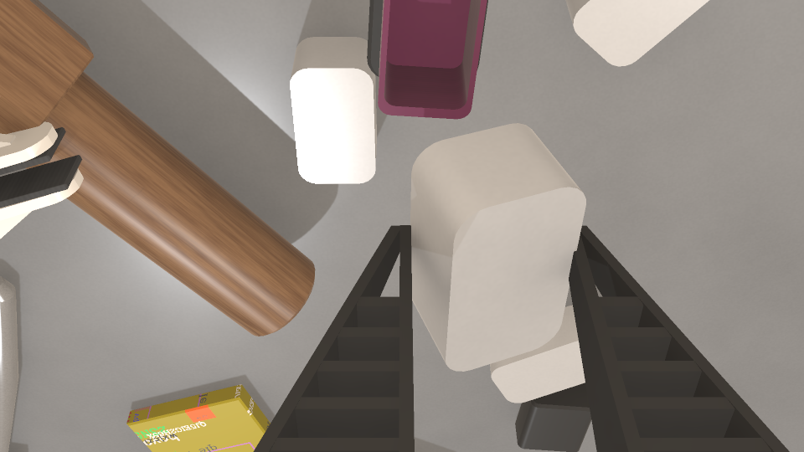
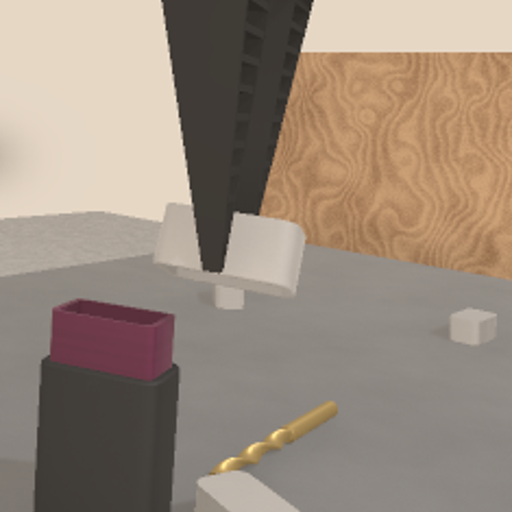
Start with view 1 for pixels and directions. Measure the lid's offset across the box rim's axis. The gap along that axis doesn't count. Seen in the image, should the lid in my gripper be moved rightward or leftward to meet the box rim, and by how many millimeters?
Leftward, 3.2 mm

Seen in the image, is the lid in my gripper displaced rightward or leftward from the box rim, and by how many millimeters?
Rightward, 3.2 mm

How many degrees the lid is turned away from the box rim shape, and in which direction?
4° counterclockwise

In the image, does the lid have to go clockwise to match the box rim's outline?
Yes.

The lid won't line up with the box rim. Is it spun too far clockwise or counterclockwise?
It's spun 4° too far counterclockwise.

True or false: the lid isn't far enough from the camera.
False

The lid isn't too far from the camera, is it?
Yes, it is.

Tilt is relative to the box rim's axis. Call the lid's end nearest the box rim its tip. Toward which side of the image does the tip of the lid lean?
Left

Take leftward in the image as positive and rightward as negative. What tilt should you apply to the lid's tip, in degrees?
-21°

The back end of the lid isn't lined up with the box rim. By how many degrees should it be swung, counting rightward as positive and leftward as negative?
-21°

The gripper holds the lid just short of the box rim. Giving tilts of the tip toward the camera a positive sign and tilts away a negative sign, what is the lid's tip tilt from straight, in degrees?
+5°

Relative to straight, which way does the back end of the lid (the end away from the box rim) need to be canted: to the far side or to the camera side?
Camera side

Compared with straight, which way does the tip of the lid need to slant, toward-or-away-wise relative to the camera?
Away from the camera
